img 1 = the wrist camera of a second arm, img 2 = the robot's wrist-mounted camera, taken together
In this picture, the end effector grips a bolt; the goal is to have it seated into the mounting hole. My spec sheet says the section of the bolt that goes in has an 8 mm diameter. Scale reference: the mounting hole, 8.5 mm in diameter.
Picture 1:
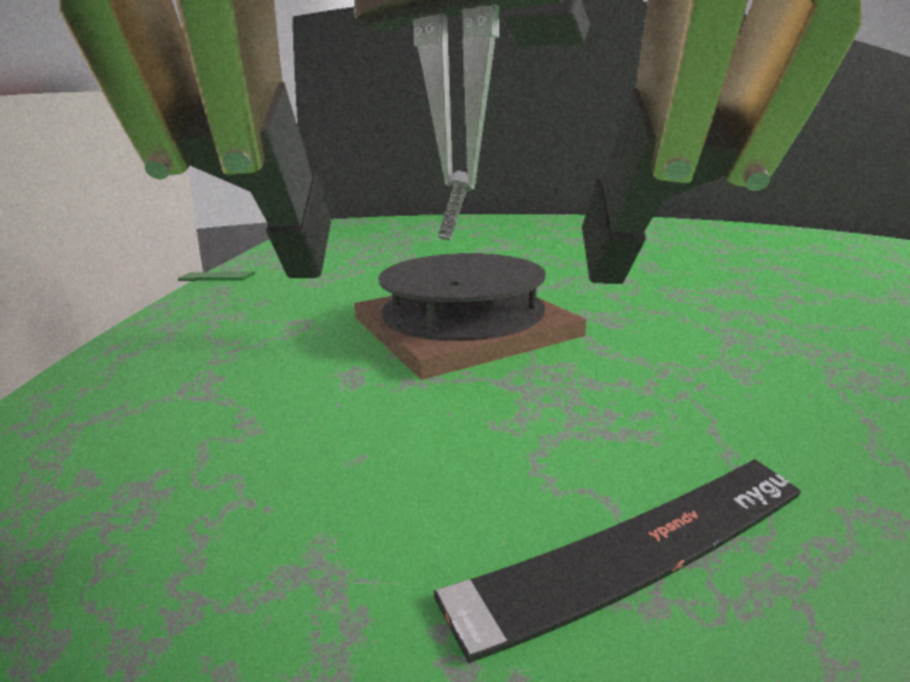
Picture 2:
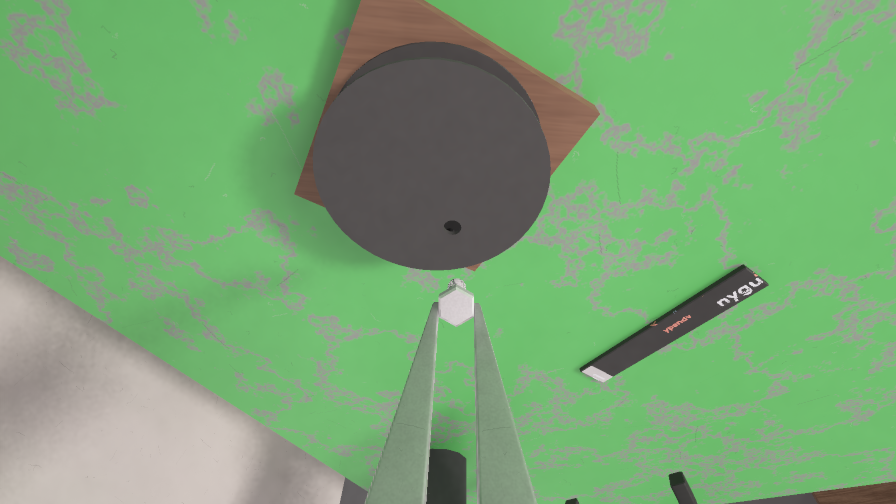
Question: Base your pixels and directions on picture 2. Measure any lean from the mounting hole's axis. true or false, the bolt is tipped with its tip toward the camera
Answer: false
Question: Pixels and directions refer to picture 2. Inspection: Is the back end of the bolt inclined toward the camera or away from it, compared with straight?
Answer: The back end is inclined 34° toward the camera.
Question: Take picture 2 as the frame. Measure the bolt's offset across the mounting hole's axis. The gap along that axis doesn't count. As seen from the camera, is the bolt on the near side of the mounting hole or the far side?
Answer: far
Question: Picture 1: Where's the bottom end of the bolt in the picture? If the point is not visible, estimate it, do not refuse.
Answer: (444, 238)
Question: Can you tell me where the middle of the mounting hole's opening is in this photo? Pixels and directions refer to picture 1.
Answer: (453, 283)
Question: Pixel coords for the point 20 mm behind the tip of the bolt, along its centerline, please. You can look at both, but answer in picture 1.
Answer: (454, 204)
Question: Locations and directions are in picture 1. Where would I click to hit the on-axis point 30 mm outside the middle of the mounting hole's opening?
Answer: (451, 231)
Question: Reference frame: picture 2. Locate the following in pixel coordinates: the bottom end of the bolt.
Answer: (456, 286)
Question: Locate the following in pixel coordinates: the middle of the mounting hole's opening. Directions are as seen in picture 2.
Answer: (452, 227)
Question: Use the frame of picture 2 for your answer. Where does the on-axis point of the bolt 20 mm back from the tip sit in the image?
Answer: (456, 296)
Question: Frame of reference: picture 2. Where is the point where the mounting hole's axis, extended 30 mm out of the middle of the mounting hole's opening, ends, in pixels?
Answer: (450, 270)
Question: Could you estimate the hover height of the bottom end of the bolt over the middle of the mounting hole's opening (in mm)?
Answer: 28.7
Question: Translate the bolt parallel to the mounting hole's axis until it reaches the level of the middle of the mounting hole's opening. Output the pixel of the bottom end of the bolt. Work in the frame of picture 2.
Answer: (457, 245)
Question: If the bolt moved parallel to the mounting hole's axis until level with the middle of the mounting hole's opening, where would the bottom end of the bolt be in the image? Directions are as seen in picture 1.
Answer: (446, 289)
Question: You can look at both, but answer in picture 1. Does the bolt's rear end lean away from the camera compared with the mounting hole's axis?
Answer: yes
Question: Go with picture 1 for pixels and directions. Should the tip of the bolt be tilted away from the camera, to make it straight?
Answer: Yes
